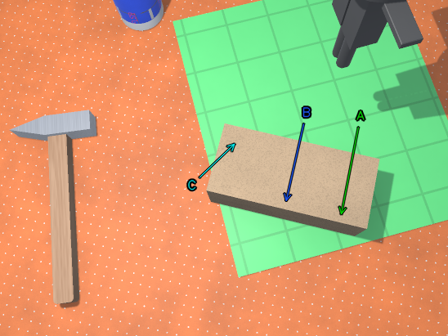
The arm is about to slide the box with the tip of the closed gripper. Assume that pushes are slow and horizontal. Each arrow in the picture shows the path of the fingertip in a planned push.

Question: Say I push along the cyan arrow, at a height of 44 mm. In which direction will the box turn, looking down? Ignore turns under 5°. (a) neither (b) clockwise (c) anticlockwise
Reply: b
